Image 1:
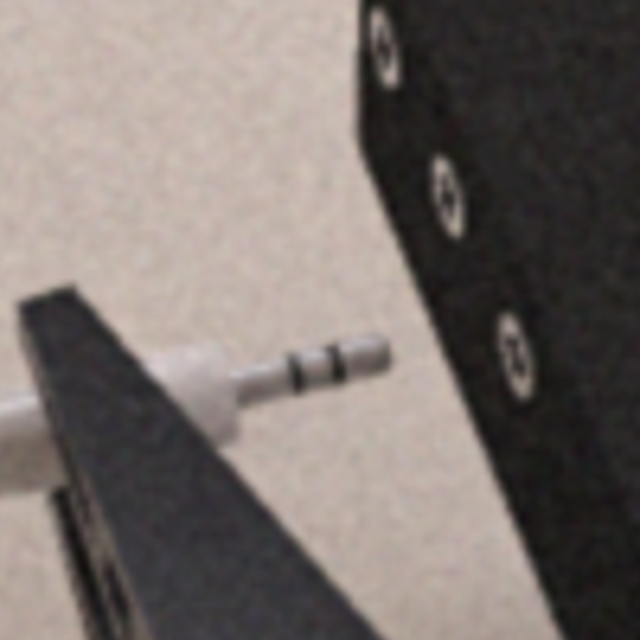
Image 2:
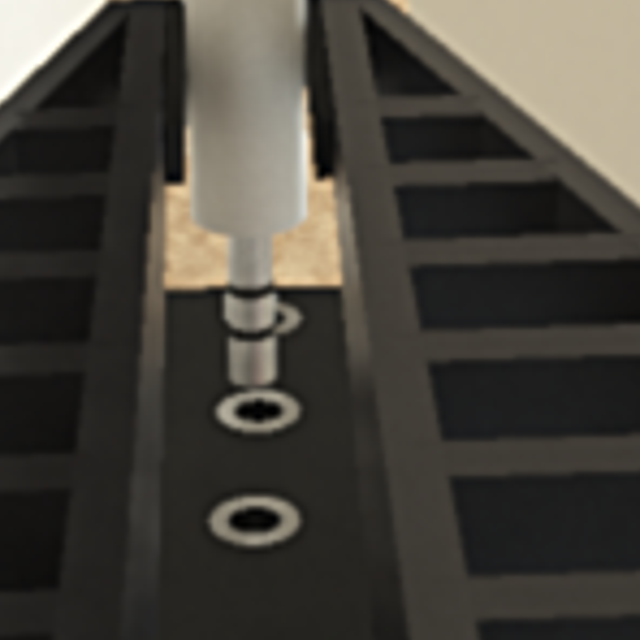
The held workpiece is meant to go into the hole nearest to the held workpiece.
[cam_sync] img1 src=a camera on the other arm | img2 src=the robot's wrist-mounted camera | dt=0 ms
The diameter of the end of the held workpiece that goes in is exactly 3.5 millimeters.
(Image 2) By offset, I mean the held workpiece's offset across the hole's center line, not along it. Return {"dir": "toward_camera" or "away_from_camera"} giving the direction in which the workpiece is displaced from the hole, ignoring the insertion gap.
{"dir": "away_from_camera"}
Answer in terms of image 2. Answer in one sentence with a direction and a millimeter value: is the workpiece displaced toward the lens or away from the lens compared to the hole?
It is displaced 3.4 mm away from the lens.
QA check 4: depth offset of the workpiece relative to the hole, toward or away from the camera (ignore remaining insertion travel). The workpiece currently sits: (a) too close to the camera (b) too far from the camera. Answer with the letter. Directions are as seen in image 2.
b
